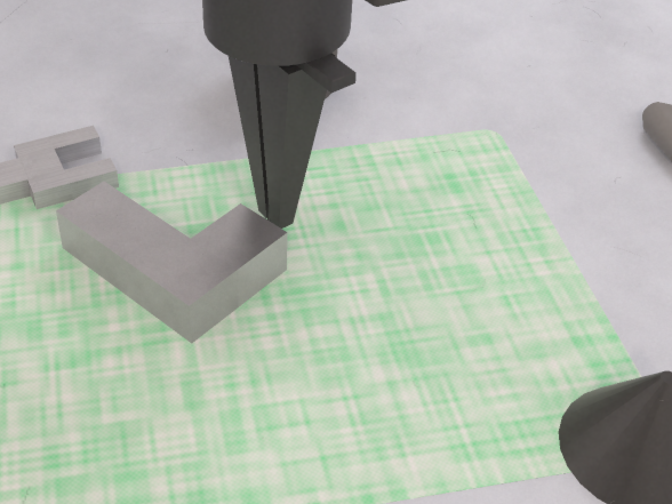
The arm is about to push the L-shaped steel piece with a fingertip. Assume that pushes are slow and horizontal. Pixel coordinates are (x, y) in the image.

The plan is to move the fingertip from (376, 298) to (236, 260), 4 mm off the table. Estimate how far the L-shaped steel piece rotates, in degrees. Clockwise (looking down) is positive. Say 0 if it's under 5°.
-18
